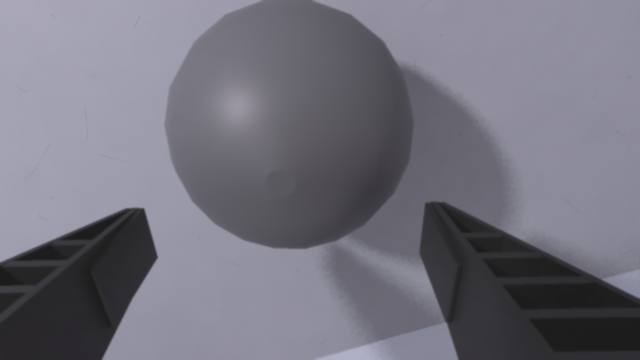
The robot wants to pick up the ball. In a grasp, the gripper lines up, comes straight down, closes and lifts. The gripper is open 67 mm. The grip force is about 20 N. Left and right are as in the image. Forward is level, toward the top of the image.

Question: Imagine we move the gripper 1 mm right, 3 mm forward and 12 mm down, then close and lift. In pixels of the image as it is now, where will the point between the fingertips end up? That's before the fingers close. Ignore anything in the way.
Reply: (292, 197)

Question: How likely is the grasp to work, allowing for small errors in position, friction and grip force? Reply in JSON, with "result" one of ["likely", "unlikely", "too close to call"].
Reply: {"result": "likely"}

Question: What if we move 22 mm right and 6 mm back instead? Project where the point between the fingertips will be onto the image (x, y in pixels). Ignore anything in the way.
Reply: (372, 250)

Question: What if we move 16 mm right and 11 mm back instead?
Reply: (349, 266)

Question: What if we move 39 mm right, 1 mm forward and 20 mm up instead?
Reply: (473, 281)

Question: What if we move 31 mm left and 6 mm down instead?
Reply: (172, 216)

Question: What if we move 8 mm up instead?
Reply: (283, 251)
